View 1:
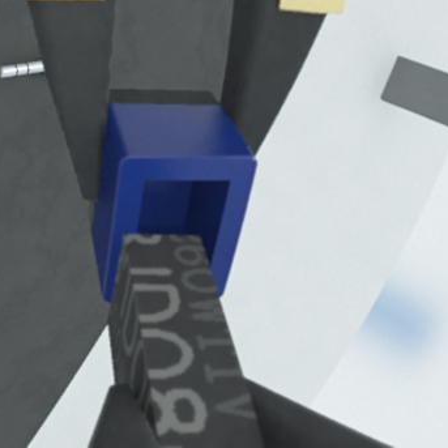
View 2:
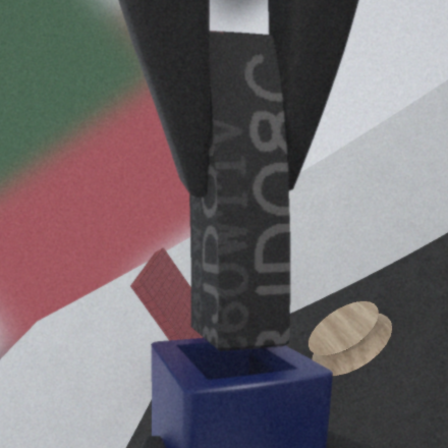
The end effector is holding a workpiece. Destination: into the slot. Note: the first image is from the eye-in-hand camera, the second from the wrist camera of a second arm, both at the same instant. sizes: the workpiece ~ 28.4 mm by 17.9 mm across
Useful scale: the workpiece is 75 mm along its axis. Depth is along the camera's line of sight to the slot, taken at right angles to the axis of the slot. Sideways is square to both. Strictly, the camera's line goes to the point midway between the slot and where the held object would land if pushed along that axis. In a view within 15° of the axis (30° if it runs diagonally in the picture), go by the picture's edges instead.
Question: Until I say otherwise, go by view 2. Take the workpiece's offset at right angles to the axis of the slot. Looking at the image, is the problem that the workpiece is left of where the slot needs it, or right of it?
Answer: It's right of it.
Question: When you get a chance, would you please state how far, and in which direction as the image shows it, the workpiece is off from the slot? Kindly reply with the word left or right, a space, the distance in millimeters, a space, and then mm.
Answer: right 1.0 mm
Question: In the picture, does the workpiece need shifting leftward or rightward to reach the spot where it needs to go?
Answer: It needs shifting leftward.
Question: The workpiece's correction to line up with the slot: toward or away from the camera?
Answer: Toward
